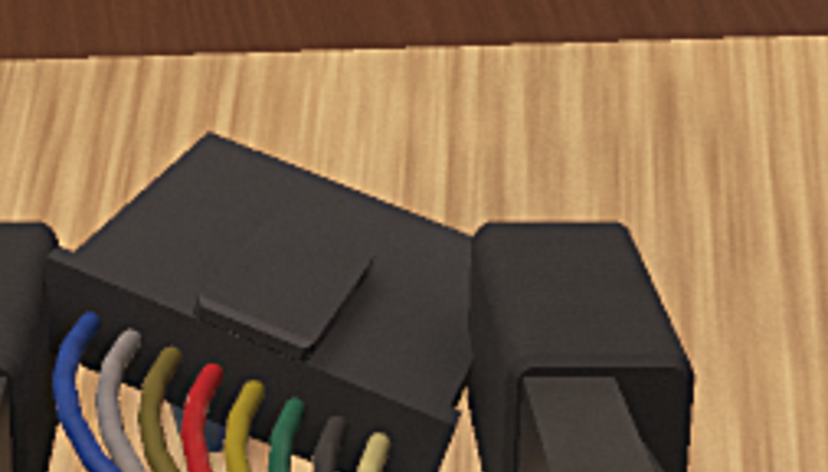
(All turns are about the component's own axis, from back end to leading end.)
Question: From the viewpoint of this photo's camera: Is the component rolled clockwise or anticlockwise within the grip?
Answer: clockwise
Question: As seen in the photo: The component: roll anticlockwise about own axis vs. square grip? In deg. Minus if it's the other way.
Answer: -18
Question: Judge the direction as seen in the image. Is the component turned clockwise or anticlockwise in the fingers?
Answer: clockwise
